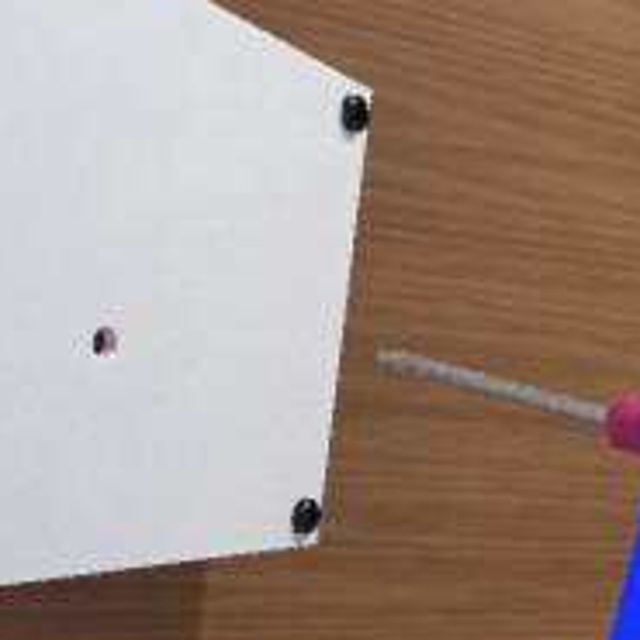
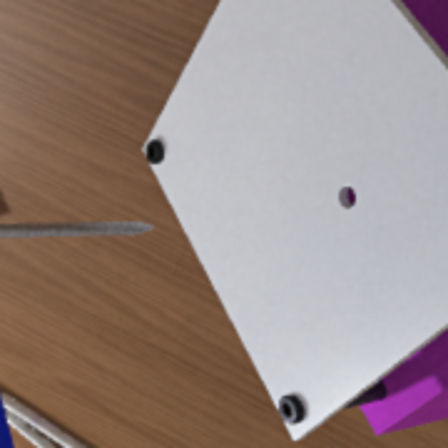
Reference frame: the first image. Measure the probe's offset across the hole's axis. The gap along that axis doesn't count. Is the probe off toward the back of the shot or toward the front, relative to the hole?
Toward the back

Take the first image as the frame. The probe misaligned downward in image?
No

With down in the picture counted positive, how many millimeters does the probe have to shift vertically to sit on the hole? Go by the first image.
3.4 mm

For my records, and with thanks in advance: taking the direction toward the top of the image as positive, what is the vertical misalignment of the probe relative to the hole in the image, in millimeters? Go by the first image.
+3.4 mm

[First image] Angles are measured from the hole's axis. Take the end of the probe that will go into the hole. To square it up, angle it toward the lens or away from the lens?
Away from the lens

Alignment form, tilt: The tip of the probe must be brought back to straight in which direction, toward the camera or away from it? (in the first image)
The tip must be brought back 3° away from the camera.

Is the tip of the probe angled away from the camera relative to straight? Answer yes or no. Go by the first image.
no

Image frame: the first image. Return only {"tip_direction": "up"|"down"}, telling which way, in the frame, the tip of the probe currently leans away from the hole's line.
{"tip_direction": "up"}

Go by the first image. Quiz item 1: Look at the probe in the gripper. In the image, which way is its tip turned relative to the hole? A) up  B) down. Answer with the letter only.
A
